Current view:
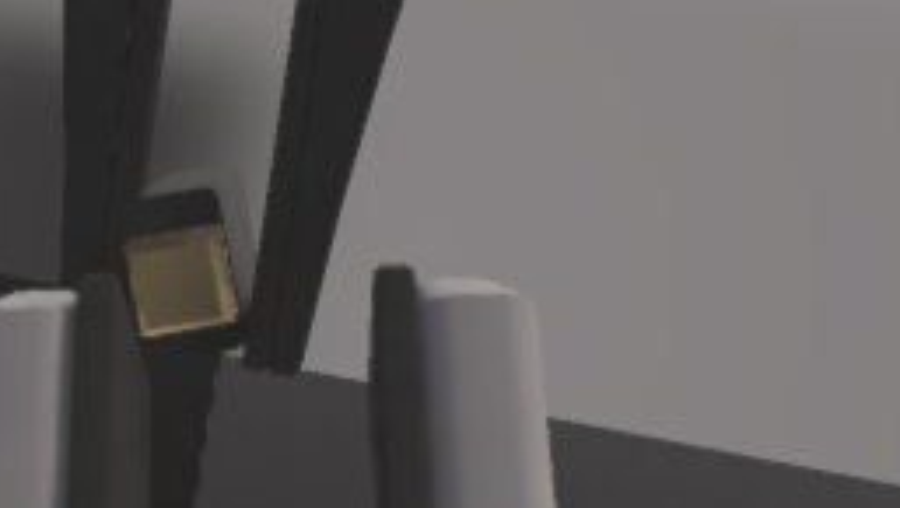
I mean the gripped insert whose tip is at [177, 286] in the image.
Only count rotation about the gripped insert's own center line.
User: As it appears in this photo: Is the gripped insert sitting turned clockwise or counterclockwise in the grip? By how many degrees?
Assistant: counterclockwise, 19°
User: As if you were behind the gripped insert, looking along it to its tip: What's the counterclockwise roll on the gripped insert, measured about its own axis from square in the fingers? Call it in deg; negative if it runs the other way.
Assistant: -19
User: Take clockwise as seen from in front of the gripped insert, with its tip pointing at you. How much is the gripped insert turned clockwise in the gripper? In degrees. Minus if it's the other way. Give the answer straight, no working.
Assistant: -19
